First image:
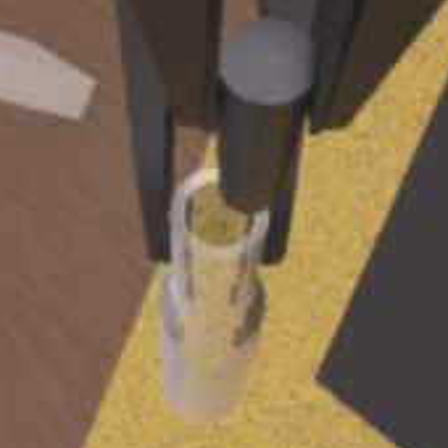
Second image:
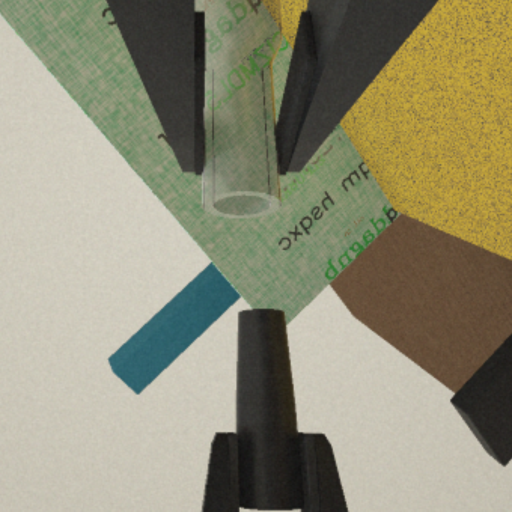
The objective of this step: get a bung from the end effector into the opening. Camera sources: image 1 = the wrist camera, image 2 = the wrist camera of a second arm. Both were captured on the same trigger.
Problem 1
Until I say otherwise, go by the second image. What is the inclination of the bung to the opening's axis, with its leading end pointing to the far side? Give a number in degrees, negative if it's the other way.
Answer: 0
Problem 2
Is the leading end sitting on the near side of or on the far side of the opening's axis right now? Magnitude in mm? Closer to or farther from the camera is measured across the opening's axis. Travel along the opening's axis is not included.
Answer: 5.2 mm to the far side
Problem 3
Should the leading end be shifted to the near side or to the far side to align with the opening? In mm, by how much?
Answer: 5.2 mm to the near side
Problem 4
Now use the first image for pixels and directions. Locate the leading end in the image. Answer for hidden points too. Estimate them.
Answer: (249,185)
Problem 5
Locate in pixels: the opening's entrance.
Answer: (219,212)
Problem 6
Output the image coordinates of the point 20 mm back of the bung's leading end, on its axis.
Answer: (259,115)
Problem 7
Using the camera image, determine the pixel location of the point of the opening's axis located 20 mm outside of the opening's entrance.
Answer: (224,157)
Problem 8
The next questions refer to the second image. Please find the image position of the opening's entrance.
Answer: (242,205)
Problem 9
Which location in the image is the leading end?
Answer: (261,312)
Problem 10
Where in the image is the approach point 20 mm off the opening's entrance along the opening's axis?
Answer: (245,303)
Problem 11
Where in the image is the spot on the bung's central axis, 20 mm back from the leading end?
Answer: (266,424)
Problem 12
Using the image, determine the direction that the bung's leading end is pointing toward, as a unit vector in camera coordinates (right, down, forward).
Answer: [0.00, -0.90, 0.44]
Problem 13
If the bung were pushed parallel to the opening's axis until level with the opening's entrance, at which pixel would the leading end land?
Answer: (256,213)
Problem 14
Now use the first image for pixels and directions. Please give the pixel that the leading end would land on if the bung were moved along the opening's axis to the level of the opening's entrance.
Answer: (241,240)
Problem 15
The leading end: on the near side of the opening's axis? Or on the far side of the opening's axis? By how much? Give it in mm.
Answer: 4.5 mm to the near side
